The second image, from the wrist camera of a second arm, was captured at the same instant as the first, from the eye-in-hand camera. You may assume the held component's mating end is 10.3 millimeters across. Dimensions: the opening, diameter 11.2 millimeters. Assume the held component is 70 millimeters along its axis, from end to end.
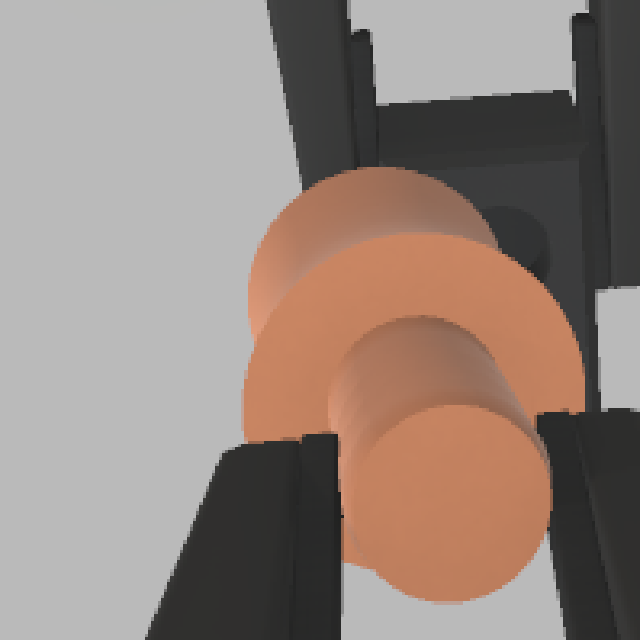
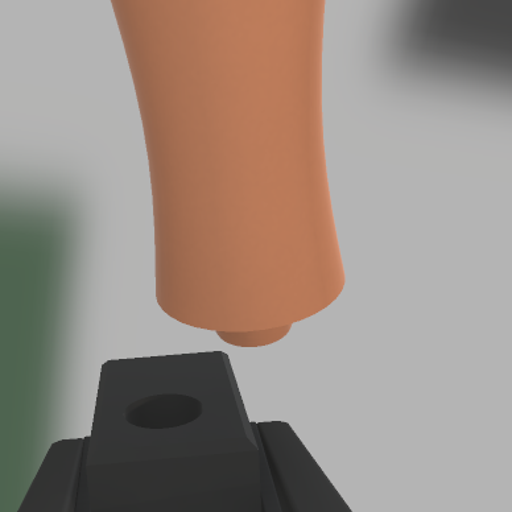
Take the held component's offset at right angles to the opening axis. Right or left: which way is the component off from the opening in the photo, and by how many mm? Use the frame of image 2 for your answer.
Right, 13.0 mm
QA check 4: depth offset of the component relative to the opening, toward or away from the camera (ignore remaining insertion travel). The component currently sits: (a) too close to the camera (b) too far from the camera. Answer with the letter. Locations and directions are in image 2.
a
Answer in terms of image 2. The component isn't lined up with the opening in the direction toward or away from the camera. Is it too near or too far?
Too near
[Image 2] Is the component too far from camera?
No
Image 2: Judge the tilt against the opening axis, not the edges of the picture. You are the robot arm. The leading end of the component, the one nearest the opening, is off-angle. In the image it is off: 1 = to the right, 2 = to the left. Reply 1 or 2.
1
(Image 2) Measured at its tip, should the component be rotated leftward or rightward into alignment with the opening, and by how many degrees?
Leftward, 4°
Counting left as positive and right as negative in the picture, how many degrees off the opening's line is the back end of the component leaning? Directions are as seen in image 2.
4°
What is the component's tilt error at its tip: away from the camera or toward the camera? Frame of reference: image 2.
The tip is off by 13° away from the camera.
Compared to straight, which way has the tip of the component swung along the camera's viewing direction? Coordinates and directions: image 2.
Away from the camera
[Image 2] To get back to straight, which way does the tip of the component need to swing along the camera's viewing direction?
Toward the camera
